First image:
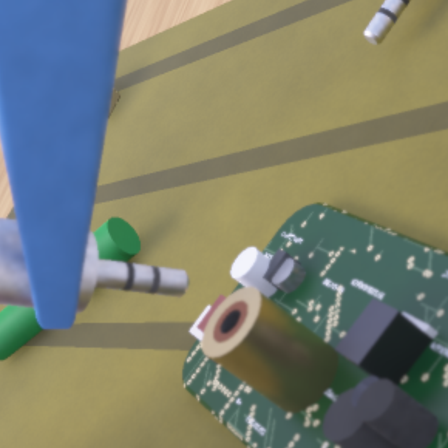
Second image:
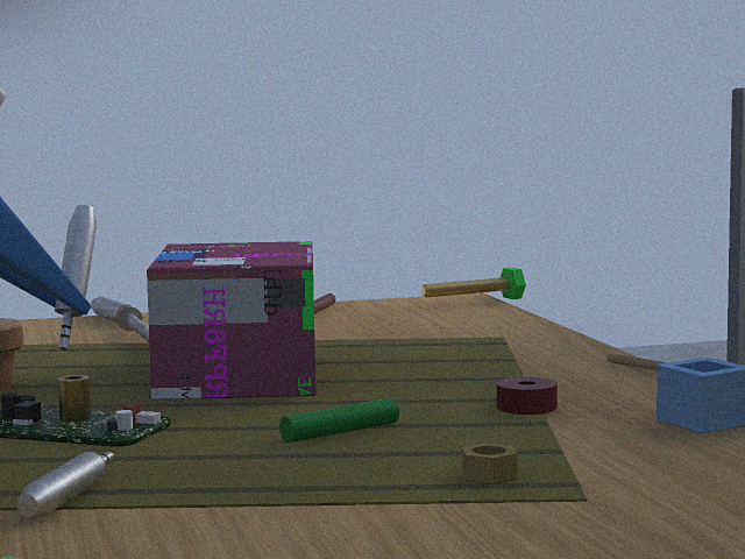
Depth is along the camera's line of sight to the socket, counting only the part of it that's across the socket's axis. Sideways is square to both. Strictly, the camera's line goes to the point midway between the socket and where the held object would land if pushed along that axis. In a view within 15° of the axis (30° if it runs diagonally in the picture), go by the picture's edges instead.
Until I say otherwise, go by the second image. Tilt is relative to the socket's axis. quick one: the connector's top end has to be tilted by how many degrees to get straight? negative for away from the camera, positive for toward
+24°
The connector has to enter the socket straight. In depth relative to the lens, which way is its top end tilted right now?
Away from the lens
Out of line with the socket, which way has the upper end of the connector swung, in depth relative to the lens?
Away from the lens
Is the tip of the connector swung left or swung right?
It's swung left.
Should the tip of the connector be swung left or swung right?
It should be swung right.
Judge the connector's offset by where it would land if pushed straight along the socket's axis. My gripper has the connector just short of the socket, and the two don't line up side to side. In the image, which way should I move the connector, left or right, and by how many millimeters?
Right, 3.2 mm
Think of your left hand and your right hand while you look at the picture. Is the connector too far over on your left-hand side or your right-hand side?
It's too far over on the left-hand side.
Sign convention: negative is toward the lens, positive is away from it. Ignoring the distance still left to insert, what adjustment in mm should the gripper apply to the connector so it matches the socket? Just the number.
-1.5
